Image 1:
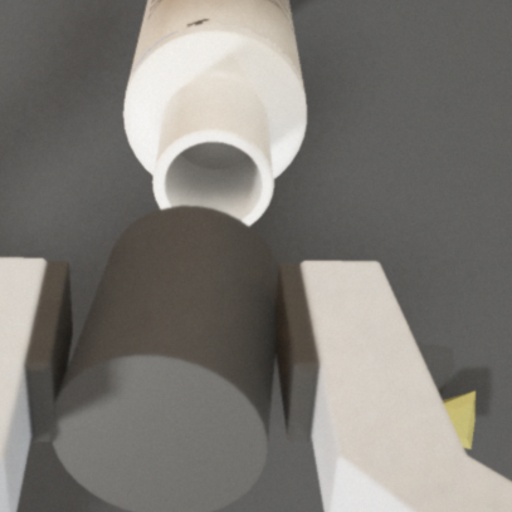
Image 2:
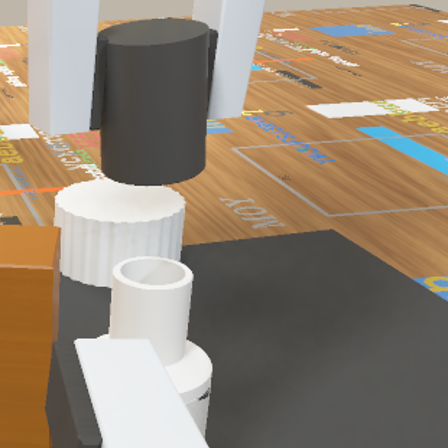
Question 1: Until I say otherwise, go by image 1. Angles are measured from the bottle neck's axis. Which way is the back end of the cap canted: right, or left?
It's canted left.
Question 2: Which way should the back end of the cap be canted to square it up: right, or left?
It should be canted right.
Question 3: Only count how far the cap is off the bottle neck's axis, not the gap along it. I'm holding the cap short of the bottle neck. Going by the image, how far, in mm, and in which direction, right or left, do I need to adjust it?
2 mm, right
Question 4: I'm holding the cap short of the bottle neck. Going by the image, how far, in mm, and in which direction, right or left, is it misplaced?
2 mm, left
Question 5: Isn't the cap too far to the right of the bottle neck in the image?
No
